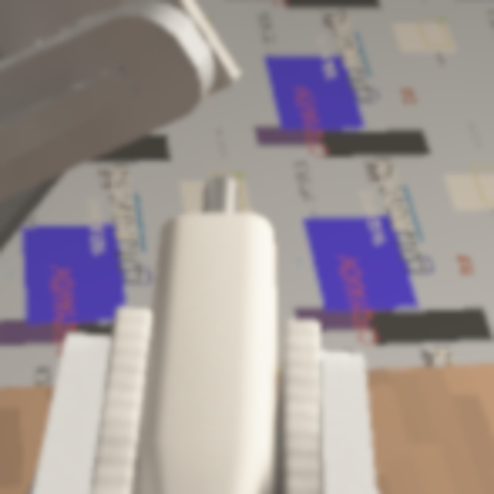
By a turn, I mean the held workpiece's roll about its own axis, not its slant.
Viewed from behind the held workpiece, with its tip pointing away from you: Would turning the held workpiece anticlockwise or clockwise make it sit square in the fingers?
Clockwise
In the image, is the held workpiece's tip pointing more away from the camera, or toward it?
Away
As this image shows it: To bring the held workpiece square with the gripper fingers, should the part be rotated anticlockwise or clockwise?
Clockwise
